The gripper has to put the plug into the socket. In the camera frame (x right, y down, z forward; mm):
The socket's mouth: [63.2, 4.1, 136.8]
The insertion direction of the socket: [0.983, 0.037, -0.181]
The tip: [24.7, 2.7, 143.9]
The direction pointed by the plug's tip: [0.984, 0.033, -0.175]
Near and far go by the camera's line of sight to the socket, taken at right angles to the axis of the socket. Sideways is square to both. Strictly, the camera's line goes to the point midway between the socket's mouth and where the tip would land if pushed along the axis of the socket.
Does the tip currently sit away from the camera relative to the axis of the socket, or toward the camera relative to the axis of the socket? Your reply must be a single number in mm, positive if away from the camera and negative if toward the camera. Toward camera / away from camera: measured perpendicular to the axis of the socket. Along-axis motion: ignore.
+0.1

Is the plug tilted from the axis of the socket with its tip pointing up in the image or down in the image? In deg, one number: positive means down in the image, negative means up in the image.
-0.2

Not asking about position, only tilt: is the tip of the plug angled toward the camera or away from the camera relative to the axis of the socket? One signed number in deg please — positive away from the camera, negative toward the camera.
+0.3
